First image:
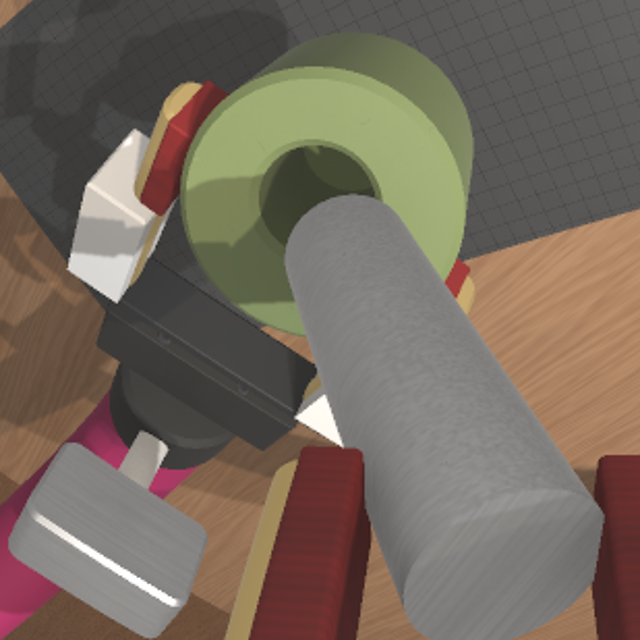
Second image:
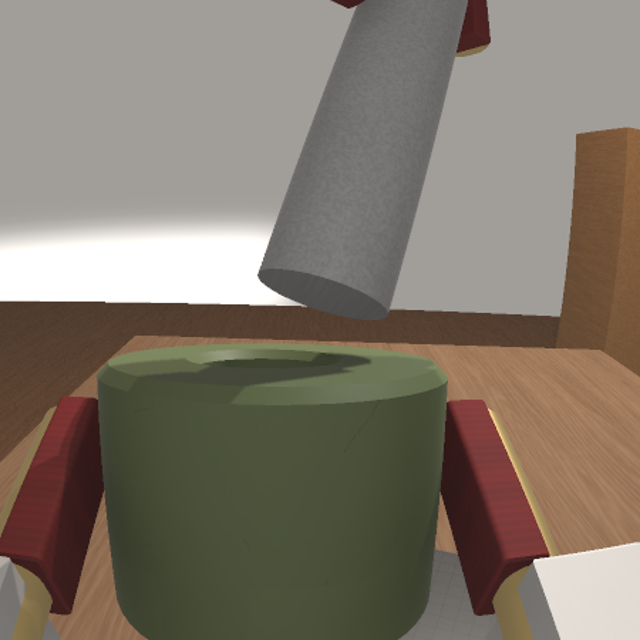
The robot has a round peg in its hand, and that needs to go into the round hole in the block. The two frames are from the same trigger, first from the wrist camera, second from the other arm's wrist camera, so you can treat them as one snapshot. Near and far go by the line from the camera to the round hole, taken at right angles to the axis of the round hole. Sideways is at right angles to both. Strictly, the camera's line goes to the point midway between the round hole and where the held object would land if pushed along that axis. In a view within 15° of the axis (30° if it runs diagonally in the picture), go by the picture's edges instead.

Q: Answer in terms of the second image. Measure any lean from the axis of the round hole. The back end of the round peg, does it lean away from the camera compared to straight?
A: Yes
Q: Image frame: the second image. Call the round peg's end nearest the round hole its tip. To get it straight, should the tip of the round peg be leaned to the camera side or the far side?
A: Lean it 14° to the far side.
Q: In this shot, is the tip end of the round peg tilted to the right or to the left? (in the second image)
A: It's tilted to the left.
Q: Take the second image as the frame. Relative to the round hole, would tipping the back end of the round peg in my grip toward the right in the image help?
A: No
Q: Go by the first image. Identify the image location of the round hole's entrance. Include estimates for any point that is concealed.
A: [314, 206]
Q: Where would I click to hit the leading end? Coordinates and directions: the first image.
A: [347, 254]
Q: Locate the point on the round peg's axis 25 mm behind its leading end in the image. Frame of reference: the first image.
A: [373, 308]
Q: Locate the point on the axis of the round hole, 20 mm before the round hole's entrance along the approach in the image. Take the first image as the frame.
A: [294, 241]
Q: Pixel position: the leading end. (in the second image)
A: [322, 296]
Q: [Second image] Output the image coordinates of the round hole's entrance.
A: [264, 357]
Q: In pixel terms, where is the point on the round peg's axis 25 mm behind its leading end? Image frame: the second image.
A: [355, 191]
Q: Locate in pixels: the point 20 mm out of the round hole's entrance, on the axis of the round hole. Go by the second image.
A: [265, 260]
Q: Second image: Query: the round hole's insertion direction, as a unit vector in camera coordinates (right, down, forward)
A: [-0.01, 1.00, 0.09]
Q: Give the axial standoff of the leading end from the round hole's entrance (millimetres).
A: 12.7
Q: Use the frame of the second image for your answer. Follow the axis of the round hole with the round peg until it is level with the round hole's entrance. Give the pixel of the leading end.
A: [321, 357]
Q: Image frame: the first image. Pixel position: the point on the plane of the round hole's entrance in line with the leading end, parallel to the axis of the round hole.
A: [357, 231]
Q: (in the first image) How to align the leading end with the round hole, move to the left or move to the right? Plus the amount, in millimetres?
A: 11.7 mm left
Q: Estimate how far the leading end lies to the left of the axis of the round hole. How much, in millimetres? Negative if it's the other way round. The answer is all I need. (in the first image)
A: -11.7
